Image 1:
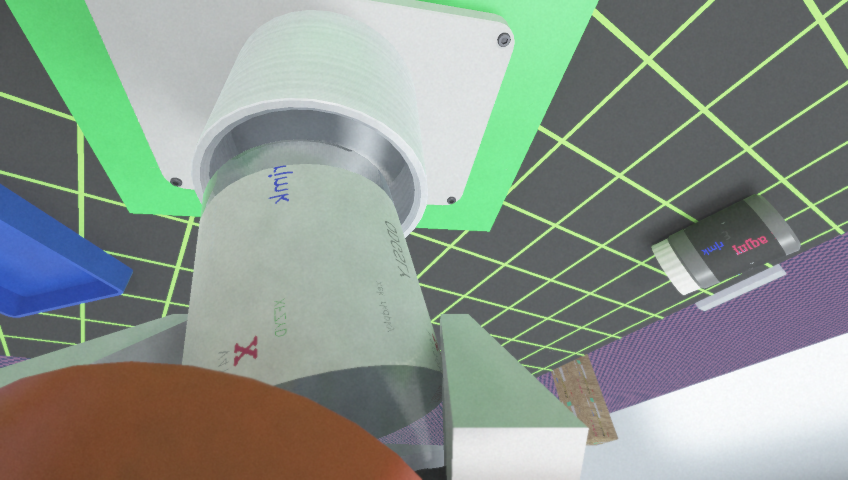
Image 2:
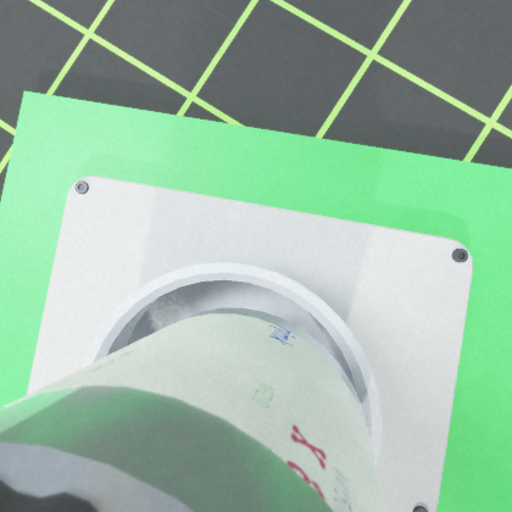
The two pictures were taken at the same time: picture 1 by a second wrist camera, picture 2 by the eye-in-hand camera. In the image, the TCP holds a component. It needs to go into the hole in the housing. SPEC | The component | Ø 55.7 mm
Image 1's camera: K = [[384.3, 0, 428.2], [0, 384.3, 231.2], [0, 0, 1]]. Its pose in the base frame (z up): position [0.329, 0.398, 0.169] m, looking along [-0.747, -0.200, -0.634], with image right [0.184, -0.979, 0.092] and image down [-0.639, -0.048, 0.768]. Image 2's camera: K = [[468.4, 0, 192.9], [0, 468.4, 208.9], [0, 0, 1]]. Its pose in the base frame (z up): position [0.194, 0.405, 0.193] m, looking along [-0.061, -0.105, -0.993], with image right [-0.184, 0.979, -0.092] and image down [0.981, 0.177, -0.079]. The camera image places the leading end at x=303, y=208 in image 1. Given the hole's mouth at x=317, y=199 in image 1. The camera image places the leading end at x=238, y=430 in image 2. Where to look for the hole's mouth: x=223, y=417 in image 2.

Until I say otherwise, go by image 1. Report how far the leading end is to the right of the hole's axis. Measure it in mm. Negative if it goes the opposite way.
-3.7
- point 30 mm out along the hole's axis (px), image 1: x=307, y=276
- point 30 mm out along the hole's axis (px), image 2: x=218, y=478
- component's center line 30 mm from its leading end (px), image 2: x=205, y=498
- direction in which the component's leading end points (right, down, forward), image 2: [0.27, 0.08, 0.96]
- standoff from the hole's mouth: 4.9 mm
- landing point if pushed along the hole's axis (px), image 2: x=238, y=422
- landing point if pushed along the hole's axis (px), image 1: x=305, y=197
